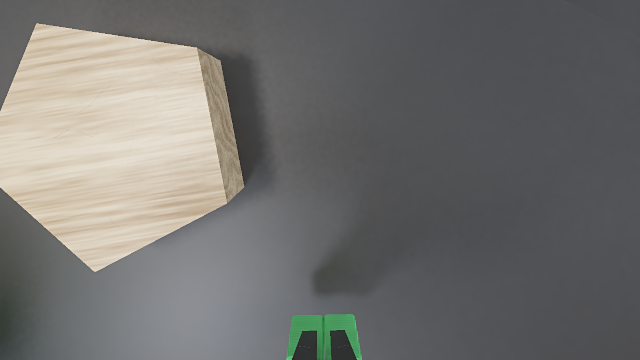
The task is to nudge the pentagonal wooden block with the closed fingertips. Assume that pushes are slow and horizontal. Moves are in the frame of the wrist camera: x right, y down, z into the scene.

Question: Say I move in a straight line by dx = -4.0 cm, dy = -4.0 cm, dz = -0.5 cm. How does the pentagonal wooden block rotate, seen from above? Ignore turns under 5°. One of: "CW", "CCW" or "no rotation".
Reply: no rotation

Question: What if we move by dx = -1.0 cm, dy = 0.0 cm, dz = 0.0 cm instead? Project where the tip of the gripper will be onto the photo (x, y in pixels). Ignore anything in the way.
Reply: [289, 327]

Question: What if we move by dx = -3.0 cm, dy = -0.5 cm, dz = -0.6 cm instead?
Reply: [216, 315]
